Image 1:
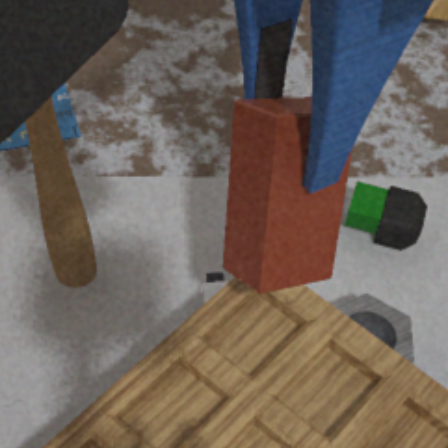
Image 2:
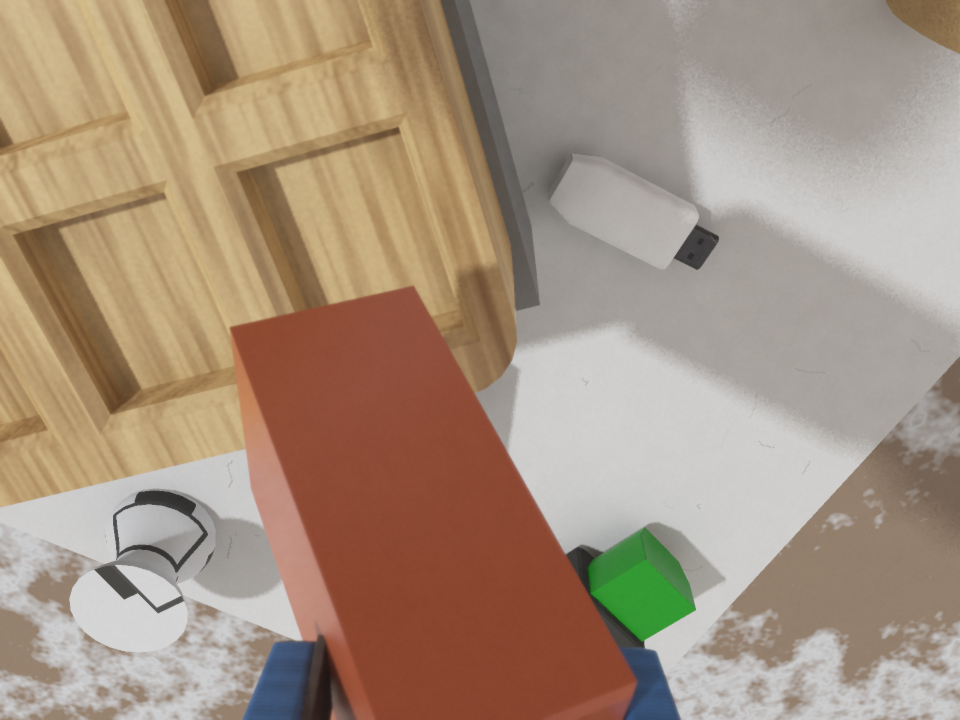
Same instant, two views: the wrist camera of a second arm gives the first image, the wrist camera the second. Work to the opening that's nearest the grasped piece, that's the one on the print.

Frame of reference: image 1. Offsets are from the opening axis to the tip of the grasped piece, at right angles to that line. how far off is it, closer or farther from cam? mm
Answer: farther, 3.2 mm

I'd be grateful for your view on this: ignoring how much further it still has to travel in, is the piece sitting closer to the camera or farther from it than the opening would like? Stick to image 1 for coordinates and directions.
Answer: farther

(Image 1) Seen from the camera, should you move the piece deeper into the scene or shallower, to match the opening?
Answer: Shallower

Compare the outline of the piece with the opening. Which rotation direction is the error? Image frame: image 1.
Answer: Clockwise

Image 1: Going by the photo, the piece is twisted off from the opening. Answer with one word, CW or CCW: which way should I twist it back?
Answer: CCW

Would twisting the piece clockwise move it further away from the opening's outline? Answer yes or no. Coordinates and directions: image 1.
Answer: Yes

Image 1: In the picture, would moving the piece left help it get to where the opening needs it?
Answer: Yes

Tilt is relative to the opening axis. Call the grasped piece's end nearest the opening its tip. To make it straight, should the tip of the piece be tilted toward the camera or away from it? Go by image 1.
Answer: The tip should be tilted 30° away from the camera.

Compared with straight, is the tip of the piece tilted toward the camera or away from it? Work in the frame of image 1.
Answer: The tip is tilted 30° toward the camera.

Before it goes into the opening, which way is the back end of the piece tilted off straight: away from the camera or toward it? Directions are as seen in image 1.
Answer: The back end is tilted 30° away from the camera.
